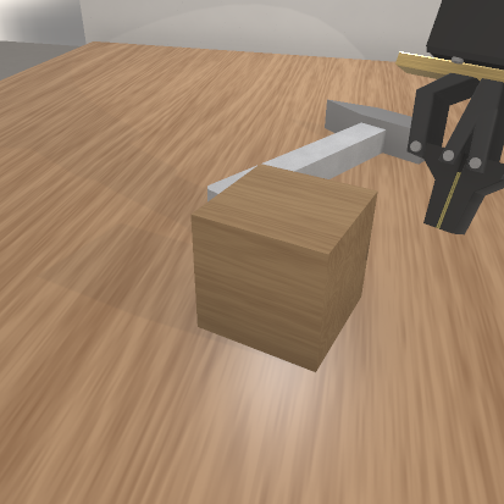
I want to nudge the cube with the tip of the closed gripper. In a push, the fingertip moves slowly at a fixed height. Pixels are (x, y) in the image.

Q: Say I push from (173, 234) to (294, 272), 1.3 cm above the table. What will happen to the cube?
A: It slides, and turns clockwise by about 65° (seen from above).
